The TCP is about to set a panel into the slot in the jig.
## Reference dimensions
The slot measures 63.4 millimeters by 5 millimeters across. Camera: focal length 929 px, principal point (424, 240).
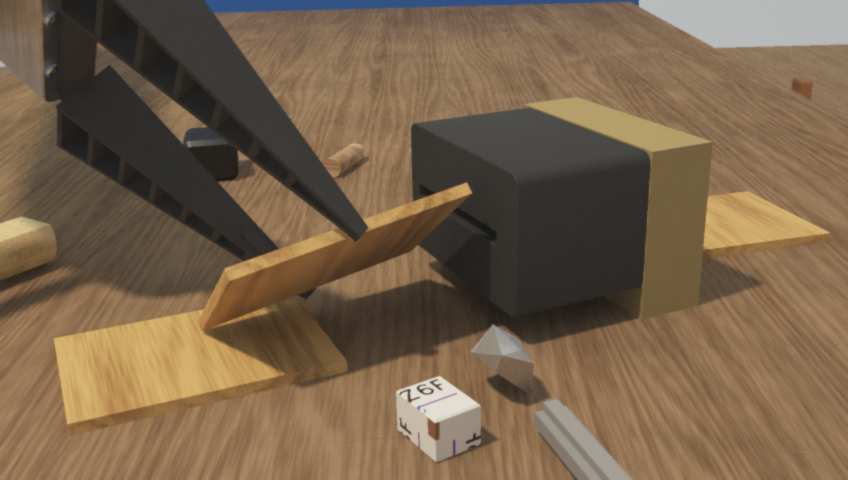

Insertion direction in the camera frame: [0.91, -0.17, 0.39]
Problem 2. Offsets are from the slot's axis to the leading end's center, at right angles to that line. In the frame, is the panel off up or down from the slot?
down
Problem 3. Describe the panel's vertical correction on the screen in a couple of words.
Move it up
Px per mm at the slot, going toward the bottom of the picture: 2.7
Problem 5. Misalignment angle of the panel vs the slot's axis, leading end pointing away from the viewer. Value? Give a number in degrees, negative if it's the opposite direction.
4
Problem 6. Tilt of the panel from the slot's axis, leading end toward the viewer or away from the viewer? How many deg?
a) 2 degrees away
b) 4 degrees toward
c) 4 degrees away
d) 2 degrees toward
c
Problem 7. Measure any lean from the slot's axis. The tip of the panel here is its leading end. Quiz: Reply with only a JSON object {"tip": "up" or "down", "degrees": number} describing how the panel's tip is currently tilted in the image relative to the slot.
{"tip": "up", "degrees": 9}
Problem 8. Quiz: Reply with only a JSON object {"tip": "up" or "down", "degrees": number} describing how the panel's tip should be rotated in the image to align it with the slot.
{"tip": "down", "degrees": 9}
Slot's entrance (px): (454, 212)
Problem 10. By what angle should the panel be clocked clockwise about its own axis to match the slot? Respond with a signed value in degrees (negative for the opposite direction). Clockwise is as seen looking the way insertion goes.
38
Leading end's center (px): (437, 219)
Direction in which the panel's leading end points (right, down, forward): [0.84, -0.32, 0.44]
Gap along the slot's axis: 8.5 mm
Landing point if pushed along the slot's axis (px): (457, 215)
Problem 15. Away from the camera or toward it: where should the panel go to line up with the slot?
Away from it
